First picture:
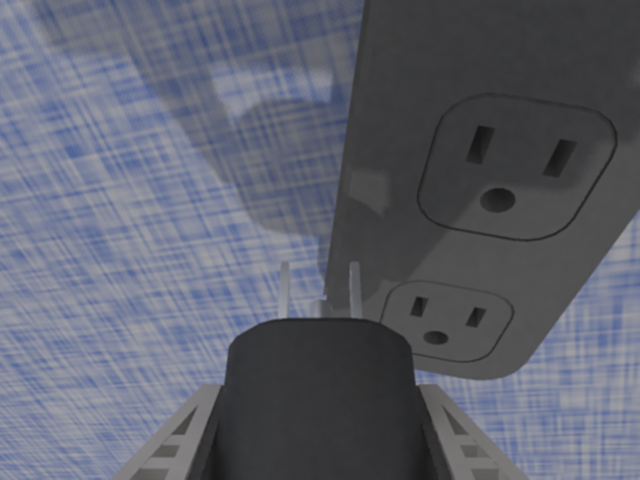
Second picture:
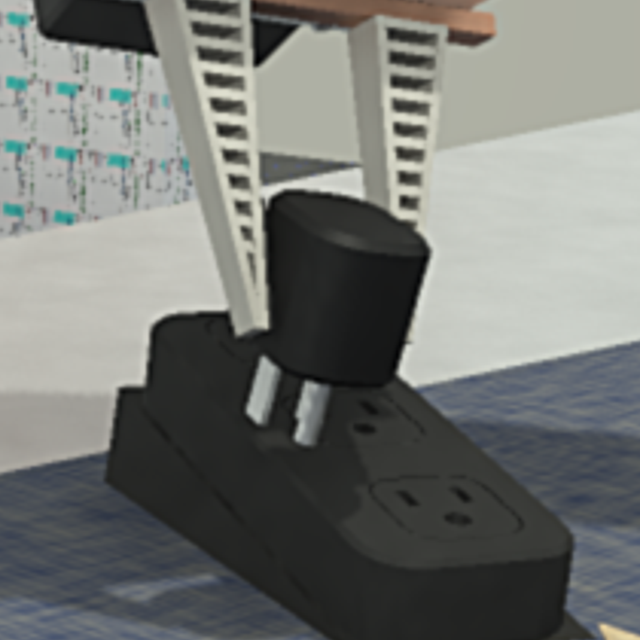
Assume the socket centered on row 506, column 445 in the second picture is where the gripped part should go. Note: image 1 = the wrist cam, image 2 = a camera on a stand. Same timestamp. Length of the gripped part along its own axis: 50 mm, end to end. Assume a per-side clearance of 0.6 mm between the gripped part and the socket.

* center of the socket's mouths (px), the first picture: (441,324)
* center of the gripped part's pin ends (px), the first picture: (319,287)
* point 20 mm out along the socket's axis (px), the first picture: (439,405)
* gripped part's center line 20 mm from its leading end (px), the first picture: (319,382)
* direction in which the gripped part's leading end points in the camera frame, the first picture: [0.00, -0.75, 0.66]
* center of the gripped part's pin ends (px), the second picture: (291,431)
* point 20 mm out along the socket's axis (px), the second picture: (456,420)
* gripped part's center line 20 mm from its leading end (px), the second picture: (316,345)
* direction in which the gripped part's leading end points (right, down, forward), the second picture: [-0.24, 0.95, 0.19]
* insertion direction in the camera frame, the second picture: [-0.09, 0.96, 0.26]
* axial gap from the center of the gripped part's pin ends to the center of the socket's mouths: 10.4 mm
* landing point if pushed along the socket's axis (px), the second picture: (286,476)
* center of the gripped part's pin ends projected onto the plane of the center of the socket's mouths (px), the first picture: (328,247)
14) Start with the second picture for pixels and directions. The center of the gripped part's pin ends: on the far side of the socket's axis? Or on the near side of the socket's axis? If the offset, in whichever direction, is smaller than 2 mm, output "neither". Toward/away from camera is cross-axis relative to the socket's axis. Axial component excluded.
far side
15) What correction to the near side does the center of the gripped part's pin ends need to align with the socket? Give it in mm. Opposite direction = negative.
4.1
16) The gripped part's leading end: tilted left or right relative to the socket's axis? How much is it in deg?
left, 8.5°
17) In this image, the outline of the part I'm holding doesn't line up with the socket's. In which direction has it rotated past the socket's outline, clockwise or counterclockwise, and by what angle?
Counterclockwise, 4.5°.
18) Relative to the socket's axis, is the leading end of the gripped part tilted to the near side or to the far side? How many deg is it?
near side, 4.9°
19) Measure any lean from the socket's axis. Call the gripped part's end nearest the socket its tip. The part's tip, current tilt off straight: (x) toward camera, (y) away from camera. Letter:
x
